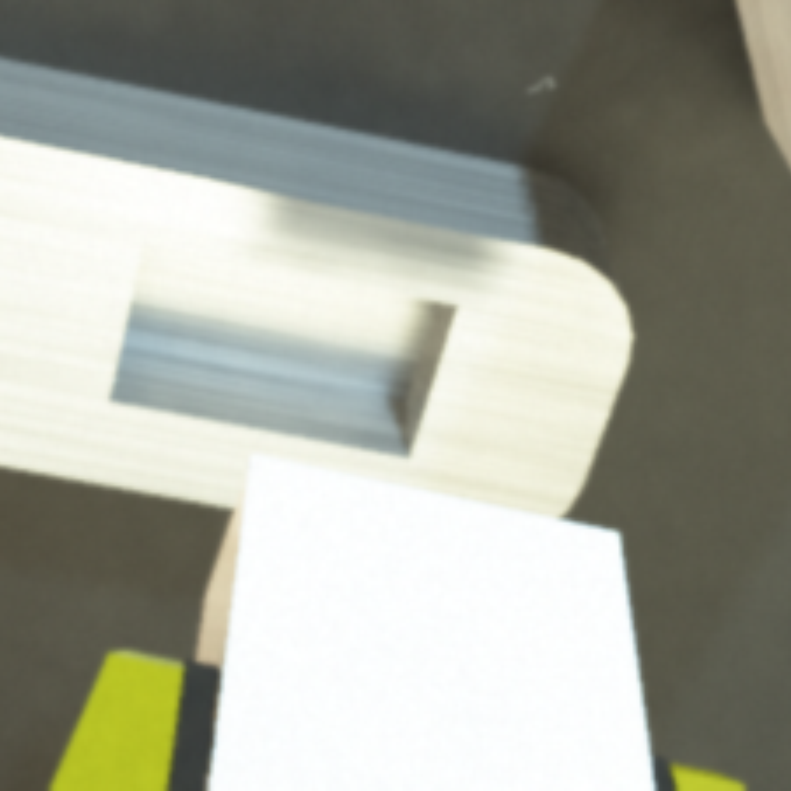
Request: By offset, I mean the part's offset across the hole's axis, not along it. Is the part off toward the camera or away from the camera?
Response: toward the camera

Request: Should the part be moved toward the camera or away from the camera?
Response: away from the camera

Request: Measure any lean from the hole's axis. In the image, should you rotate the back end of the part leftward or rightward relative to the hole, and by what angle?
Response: Rightward, 3°

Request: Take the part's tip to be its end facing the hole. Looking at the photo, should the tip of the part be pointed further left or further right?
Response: It should be pointed further left.

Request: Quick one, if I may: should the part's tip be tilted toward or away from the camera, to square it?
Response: Away

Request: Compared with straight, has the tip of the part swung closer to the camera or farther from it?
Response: closer

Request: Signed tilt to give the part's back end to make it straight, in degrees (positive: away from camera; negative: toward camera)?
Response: -8°

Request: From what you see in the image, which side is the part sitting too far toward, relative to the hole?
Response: The right
